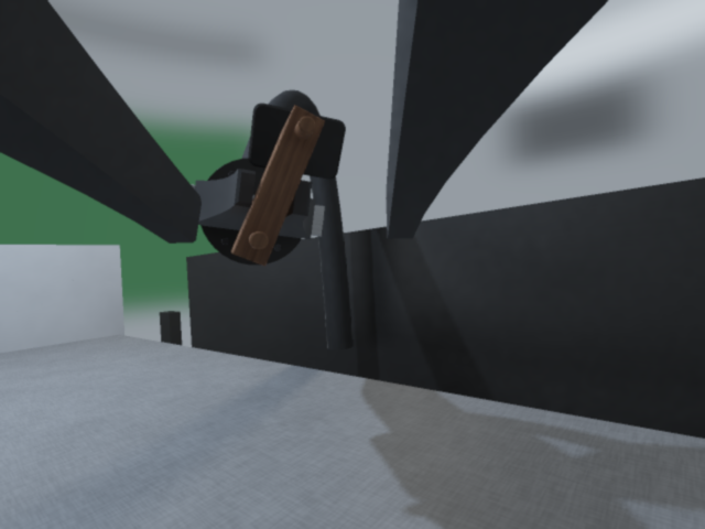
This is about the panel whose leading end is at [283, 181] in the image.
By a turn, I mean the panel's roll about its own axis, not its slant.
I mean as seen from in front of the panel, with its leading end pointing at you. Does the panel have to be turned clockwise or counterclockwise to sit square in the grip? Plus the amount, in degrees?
counterclockwise, 16 degrees

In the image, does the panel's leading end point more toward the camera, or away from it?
toward

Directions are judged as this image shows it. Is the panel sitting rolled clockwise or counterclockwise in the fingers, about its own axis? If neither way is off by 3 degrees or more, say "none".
clockwise

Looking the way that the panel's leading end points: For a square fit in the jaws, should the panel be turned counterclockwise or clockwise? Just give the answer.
clockwise

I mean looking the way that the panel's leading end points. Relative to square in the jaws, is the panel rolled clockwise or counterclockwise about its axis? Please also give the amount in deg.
counterclockwise, 16 degrees
